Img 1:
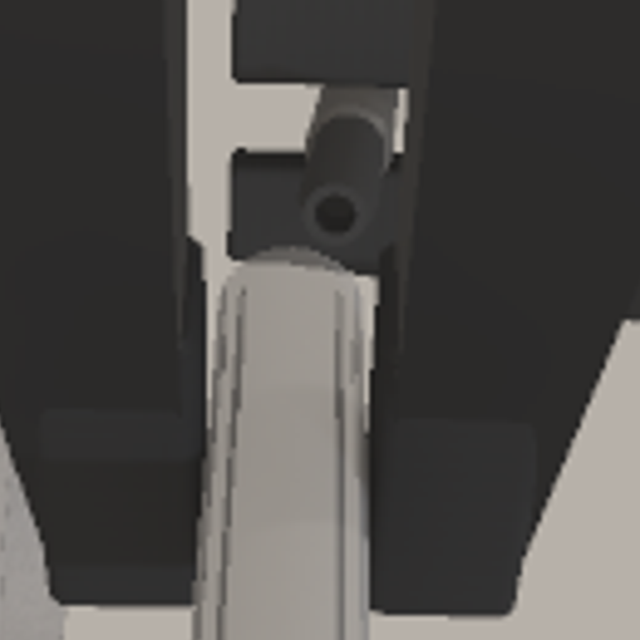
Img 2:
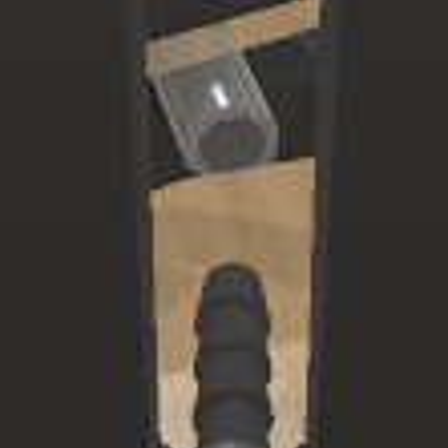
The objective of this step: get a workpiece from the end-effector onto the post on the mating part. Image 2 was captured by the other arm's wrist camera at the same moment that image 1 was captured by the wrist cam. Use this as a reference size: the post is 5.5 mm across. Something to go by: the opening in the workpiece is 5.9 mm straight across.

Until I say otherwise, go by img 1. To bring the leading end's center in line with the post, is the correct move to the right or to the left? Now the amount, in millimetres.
right, 1.5 mm
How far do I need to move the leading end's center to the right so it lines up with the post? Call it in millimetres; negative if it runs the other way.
1.5
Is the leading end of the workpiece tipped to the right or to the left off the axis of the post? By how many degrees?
left, 3 degrees
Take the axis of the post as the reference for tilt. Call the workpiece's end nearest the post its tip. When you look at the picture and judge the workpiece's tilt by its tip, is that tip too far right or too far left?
The tip is too far left.
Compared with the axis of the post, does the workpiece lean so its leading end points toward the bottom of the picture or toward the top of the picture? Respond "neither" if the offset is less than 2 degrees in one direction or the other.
up
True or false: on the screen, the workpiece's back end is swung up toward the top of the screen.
False
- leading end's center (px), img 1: [290, 307]
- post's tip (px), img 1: [335, 215]
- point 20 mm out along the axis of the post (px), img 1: [318, 296]
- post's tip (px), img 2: [232, 286]
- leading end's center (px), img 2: [232, 146]
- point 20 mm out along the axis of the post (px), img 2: [232, 147]
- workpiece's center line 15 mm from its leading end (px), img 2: [192, 57]
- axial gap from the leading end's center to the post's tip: 22.5 mm
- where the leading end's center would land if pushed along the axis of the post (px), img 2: [232, 301]
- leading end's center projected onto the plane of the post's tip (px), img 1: [313, 214]
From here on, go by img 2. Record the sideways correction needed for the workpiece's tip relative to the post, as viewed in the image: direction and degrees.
Left, 14°
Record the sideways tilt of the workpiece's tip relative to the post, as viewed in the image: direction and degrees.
Right, 14°
